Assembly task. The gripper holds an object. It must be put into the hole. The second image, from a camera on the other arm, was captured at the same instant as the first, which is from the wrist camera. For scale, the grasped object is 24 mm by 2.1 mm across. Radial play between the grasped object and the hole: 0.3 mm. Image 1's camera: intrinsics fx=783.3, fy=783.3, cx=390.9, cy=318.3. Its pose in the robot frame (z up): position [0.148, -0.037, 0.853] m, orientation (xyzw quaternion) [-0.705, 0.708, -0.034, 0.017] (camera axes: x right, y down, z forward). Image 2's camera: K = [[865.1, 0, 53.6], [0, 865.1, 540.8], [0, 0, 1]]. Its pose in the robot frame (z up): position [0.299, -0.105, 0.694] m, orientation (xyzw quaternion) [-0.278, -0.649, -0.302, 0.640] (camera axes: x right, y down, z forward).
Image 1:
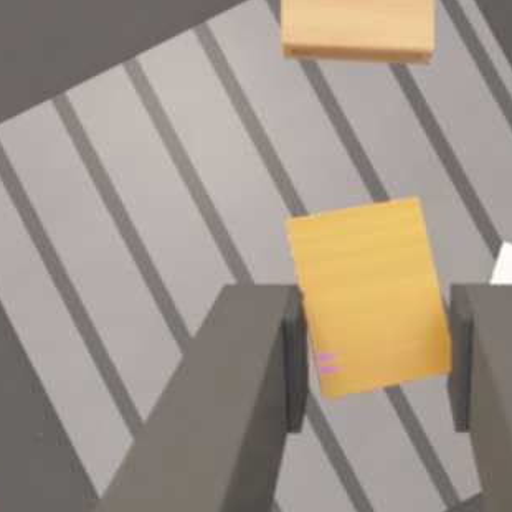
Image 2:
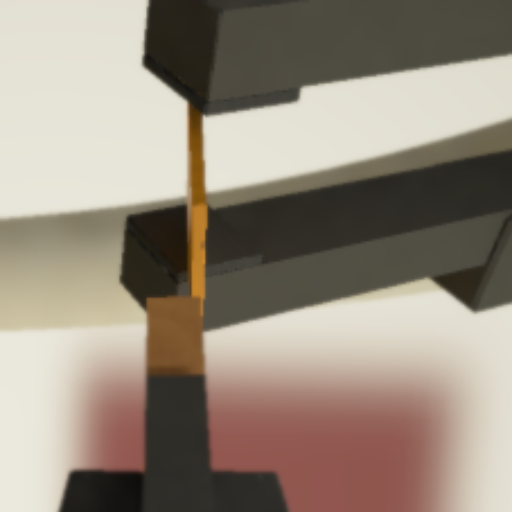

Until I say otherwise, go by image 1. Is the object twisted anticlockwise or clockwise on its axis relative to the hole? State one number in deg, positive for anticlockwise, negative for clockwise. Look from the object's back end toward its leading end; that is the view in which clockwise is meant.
-3

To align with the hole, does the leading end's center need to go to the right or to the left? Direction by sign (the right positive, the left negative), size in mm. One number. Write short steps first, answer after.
Leading end at (352, 209), hole at (357, 55)
Gap along the axis ≈ 31.2 mm
Pushed straight in, it lands at (352, 43)
Its miss has a component of 4.9 px to the left
Scale that way ≈ 5.38 px/mm
Offset = 4.9 / 5.38 = 0.9 mm
Answer: 0.9

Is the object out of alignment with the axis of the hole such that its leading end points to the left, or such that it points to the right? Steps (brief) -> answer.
Leading end at (352, 209)
30 mm back along its center line: (388, 374)
If it were straight, that would be at (352, 378)
The difference has a component of 36.6 px to the right
At about 5.76 px/mm, that's 36.6 / 5.76 = 6.4 mm
Its back end leans asin(6.4 / 30) = 12° that way, so its leading end points to the left
Answer: left

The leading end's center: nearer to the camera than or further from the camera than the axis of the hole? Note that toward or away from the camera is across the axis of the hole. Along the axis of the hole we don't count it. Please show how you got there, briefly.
Image 1: leading end at (352, 209), hole at (357, 55)
Image 2: leading end at (197, 269), hole at (169, 390)
Let g be the gap along the axis, d the offset away from image 1's camera, and s the offset to the right in image 1
s ≈ -0.9 mm
In image 1 it looks 26.0 mm out along the axis: 0.9 g + 0.44 d = 26.0
In image 2 it looks 4.6 mm across the axis (right is positive): -0.99 d + 0.11 s = 4.6
Solving: g = 31.2 mm, d = -4.7 mm
Answer: nearer

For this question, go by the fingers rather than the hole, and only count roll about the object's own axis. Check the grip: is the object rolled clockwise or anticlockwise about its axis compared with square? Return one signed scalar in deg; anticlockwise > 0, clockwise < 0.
-8

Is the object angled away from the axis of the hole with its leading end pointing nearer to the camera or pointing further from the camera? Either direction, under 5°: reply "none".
none

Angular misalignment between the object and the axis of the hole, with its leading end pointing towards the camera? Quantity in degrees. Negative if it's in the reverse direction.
1
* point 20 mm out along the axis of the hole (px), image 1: (357, 157)
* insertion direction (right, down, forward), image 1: [-0.01, -0.99, 0.13]
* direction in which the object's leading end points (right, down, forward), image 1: [-0.22, -0.97, 0.09]
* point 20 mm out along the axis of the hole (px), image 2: (168, 304)
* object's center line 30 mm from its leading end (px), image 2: (193, 144)
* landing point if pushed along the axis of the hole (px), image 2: (204, 397)
